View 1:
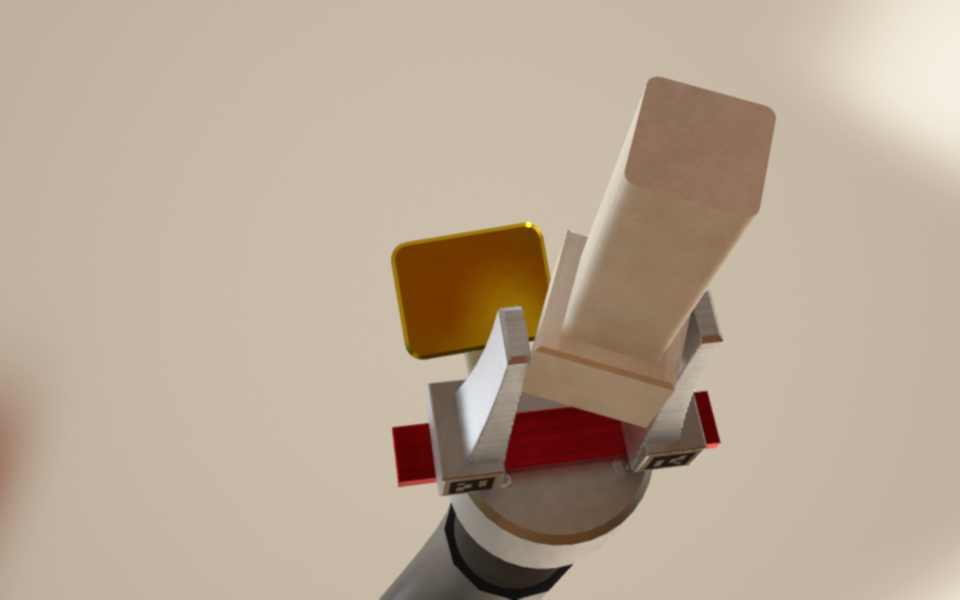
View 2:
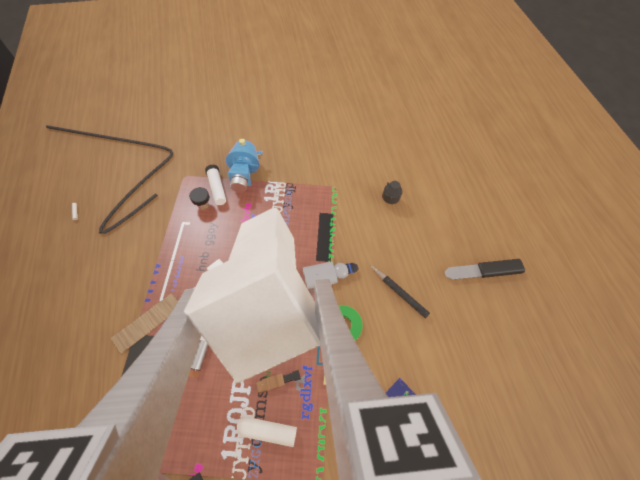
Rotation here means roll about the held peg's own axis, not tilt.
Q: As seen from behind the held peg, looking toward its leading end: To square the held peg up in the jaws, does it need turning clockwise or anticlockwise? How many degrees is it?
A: 24 degrees clockwise

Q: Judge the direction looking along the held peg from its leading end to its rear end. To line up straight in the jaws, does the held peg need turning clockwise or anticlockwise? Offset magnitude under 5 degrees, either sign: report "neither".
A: anticlockwise

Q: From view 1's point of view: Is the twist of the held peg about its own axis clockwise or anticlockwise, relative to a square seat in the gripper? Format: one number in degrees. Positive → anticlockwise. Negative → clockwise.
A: -24
